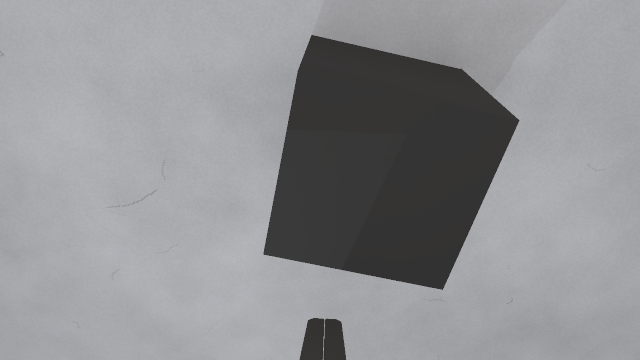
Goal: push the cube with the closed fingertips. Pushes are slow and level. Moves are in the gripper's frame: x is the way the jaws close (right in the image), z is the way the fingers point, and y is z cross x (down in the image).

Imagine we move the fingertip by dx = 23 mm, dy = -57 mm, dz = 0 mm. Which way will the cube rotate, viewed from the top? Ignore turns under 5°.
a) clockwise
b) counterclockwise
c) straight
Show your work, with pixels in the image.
The push goes from [324, 324] to [411, 180].
In the image, it goes mostly up.
The center of mass is at [372, 152]. Projected to the push's height, it's at [374, 165].
The push's line passes right of the center of mass.
Pushing up, right of the center of mass, turns it counterclockwise.
Answer: b

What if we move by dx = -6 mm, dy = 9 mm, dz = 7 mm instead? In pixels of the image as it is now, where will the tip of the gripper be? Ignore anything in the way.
[309, 326]

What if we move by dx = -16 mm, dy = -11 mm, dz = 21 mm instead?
[285, 258]
